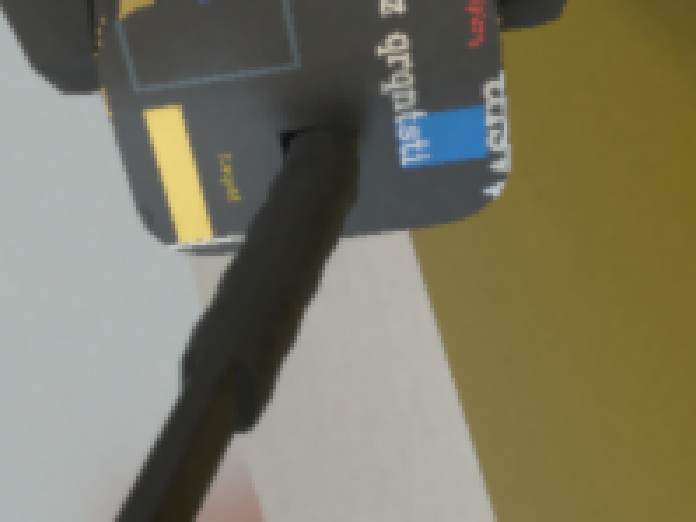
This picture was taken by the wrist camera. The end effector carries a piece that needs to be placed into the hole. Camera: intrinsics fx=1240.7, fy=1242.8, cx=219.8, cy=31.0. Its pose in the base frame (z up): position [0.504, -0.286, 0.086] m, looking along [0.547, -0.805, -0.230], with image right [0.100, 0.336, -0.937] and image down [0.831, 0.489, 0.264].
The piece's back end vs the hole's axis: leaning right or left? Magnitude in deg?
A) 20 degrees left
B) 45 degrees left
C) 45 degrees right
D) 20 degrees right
A
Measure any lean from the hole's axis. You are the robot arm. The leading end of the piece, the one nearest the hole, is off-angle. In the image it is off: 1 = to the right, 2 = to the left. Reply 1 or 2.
1
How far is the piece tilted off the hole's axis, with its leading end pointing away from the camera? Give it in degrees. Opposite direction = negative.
5
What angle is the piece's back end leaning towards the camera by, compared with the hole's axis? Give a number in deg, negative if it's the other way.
5
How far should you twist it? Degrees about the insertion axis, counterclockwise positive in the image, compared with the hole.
+9
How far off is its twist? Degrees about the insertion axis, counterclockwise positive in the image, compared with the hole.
-9
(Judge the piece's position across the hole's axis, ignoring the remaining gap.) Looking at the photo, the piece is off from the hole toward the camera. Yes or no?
Yes
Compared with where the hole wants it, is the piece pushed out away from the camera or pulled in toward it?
Pulled in
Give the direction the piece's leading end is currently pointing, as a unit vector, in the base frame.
[0.07, -0.77, -0.64]
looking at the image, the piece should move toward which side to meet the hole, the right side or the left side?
the left side
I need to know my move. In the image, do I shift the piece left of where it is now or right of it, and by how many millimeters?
Left of it, 4 mm
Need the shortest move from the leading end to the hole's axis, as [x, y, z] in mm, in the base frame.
[1.3, -1.3, 3.6]
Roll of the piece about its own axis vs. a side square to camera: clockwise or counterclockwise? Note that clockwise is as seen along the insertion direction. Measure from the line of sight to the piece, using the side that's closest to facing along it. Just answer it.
Counterclockwise
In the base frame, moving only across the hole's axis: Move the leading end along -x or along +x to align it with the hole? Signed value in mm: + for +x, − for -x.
1
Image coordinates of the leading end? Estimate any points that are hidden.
[339, 140]
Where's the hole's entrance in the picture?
[304, 146]
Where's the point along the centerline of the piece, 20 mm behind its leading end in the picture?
[283, 256]
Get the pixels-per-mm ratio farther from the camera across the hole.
7.2
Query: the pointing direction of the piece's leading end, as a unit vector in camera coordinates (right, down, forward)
[0.34, -0.48, 0.80]
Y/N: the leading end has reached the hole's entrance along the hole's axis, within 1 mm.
Yes
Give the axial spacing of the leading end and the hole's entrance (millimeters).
1
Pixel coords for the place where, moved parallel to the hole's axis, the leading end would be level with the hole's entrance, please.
[339, 135]
